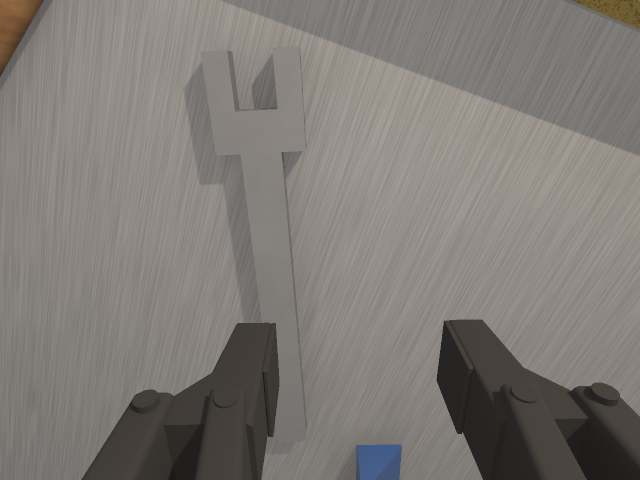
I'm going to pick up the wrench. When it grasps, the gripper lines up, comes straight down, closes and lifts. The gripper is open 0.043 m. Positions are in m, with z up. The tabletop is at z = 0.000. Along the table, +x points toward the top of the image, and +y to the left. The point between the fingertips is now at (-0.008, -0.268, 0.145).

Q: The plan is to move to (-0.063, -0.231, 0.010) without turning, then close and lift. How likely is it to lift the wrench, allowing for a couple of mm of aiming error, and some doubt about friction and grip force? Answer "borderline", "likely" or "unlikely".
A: borderline

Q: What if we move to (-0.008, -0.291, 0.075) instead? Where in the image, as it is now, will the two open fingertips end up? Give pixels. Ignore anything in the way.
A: (346, 247) and (447, 245)

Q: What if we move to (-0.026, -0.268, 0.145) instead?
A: (280, 404) and (432, 402)
